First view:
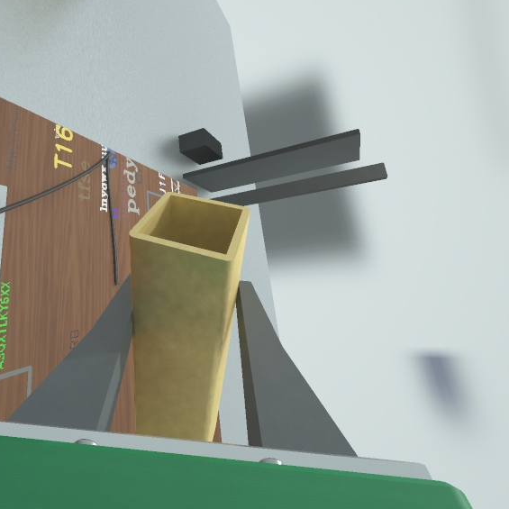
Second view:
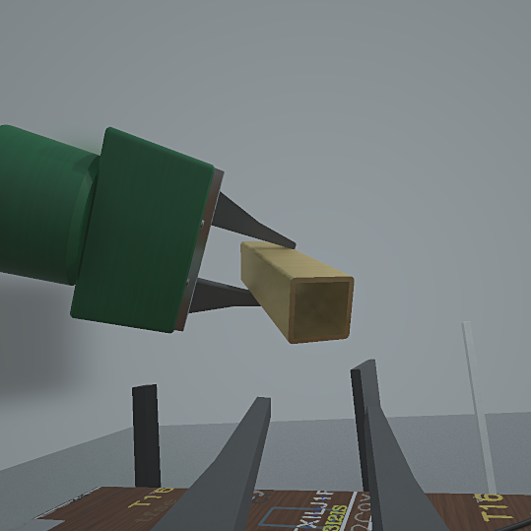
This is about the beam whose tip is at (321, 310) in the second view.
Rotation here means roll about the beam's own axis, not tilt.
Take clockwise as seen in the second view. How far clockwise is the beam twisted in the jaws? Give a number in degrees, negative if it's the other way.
-15
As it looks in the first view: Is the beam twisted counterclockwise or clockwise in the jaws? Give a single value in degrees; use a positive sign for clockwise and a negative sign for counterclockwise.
15
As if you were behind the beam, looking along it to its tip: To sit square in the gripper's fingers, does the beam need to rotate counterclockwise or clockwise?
counterclockwise
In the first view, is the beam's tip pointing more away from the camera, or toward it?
away
